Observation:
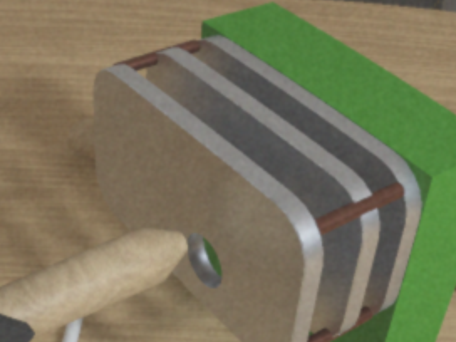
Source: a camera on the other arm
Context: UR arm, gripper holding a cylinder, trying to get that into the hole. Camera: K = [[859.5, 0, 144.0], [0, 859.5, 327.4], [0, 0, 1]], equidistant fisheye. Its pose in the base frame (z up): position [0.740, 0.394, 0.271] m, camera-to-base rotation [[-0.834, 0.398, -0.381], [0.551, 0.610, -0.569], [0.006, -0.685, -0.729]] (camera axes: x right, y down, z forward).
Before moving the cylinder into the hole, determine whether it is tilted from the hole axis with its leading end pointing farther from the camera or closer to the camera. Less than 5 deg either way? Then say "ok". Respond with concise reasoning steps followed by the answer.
If it were straight, the cylinder would be seen about 63° from end-on
It's seen about 72° from end-on
Its rear end leans 72 - 63 = 9° farther from the camera, so its leading end points closer to the camera
=> Closer
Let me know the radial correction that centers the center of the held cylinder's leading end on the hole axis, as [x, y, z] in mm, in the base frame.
[0.0, 0.9, -11.8]
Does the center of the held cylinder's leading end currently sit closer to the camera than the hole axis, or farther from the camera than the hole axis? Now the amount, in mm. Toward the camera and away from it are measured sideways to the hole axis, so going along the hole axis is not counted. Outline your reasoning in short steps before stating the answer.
Leading end at (182, 241), hole at (204, 261)
Gap along the axis ≈ 8.4 mm
Pushed straight in, it lands at (204, 232)
Its miss has a component of 12.0 px closer to the camera
Scale that way ≈ 1.47 px/mm
Offset = 12.0 / 1.47 = 8.2 mm
=> Closer, 8.2 mm
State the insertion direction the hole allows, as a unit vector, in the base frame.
[-1.00, 0.00, 0.00]
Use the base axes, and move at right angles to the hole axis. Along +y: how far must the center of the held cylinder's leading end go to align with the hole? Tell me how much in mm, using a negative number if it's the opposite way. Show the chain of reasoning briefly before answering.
Move down in the image ≈ 8.5 mm, along [0.00, 0.75, -0.66]
Move farther from the camera ≈ 8.2 mm, along [0.00, -0.66, -0.75]
y: 8.5 × 0.75 + 8.2 × -0.66 = 1.0 mm
=> +1.0
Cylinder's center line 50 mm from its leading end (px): (37, 303)
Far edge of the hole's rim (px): (191, 266)
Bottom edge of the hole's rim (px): (216, 288)
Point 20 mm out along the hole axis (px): (153, 284)
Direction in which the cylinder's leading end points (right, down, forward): [0.89, -0.40, 0.22]
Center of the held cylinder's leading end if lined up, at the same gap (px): (183, 270)
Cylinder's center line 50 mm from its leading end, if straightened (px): (43, 303)
